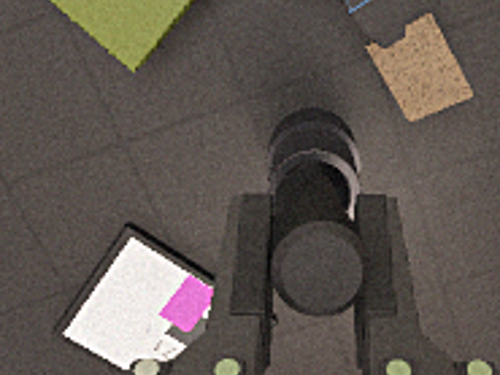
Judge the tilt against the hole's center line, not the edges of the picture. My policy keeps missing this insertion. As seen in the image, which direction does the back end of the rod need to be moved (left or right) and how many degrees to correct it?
Left, 2 degrees
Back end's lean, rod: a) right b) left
a
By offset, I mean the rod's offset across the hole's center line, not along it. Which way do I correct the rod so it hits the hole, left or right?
right
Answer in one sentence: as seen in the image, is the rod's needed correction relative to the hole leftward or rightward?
Its needed correction is rightward.
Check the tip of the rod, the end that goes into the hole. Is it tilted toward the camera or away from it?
Away from it
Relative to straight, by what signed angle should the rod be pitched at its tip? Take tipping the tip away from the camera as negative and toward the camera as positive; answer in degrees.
+10°
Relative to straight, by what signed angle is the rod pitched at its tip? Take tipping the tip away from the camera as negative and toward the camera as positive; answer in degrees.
-10°
